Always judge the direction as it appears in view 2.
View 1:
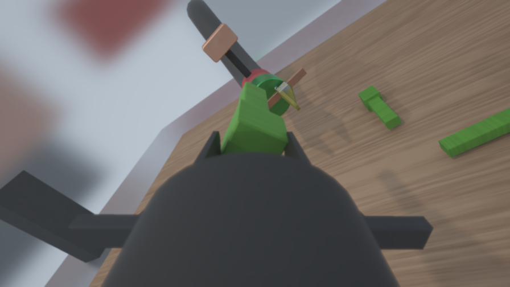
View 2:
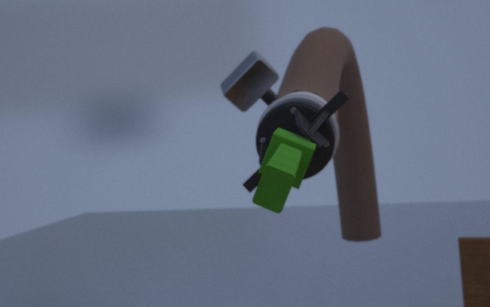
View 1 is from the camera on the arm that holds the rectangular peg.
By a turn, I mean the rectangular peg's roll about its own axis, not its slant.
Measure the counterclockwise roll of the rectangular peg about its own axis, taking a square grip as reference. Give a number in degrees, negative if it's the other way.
+24

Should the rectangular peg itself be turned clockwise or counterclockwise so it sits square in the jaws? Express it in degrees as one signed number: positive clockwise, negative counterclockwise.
+24
